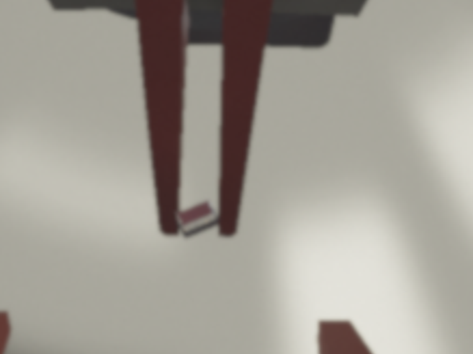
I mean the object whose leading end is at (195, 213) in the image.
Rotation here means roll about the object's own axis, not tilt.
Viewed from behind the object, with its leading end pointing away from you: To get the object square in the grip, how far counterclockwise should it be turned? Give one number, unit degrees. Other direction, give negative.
+24

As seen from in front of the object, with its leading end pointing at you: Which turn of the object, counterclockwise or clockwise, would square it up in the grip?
Clockwise
